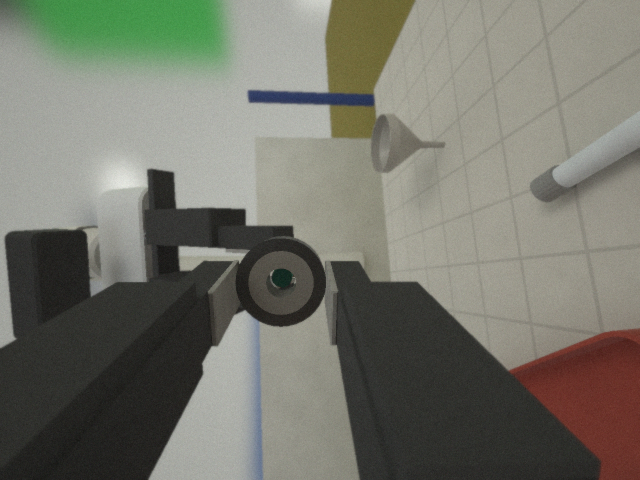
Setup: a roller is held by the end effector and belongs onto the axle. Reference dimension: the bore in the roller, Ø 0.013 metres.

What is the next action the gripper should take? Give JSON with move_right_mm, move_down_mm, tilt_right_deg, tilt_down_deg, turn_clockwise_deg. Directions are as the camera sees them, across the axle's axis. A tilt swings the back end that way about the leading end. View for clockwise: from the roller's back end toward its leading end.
{"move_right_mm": -0.9, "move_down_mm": 0.8, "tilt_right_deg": 0, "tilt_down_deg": 0, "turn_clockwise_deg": 0}

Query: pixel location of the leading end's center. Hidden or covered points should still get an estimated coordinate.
[283, 276]

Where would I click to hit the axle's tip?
[281, 277]

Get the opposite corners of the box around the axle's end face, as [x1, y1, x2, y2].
[271, 267, 292, 287]

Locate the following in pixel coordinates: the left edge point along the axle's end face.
[271, 277]

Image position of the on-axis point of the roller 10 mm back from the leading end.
[281, 281]

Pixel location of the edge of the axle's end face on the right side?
[292, 277]

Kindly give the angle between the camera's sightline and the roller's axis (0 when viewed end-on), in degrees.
13

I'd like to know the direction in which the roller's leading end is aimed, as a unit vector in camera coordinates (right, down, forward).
[-0.05, -0.09, 0.99]

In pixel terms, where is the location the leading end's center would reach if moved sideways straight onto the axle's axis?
[281, 278]

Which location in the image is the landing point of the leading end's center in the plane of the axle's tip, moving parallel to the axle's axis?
[283, 275]
